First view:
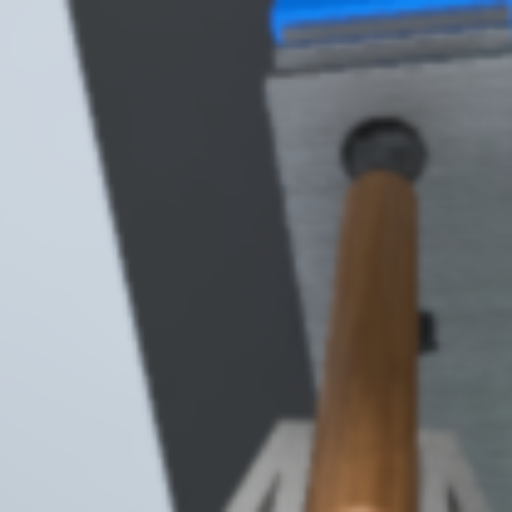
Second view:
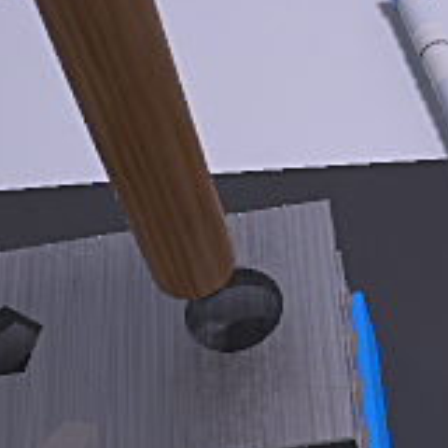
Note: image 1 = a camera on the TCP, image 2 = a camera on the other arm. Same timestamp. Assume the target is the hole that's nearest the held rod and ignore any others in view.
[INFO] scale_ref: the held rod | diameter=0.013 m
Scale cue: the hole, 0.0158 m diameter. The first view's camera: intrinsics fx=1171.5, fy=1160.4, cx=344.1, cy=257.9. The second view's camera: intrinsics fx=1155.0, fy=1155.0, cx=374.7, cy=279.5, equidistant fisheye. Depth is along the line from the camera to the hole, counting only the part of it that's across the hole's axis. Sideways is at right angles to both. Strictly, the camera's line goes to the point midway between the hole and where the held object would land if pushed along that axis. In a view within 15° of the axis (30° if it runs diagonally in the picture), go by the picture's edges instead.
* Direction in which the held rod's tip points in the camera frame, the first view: [0.05, -0.49, 0.87]

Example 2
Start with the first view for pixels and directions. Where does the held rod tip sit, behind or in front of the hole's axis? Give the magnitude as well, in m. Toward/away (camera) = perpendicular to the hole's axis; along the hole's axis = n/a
Behind, 0.0035 m

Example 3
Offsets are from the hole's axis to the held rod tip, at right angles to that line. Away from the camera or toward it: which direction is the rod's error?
Away from the camera.
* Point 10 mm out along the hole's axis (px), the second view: (219, 272)
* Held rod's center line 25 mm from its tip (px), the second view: (153, 159)
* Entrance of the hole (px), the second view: (233, 309)
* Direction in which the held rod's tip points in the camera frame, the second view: [0.10, 0.56, 0.82]
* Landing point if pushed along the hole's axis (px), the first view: (383, 173)
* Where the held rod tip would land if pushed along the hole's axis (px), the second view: (212, 309)
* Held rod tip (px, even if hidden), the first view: (381, 202)

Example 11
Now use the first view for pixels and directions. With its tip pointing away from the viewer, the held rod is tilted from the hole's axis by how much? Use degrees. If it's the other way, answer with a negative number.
1
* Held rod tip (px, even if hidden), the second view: (195, 267)
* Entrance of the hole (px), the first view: (383, 156)

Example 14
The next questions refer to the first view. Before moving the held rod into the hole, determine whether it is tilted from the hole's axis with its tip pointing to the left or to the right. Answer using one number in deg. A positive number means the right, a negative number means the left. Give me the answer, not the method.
0
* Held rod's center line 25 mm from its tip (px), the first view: (376, 274)
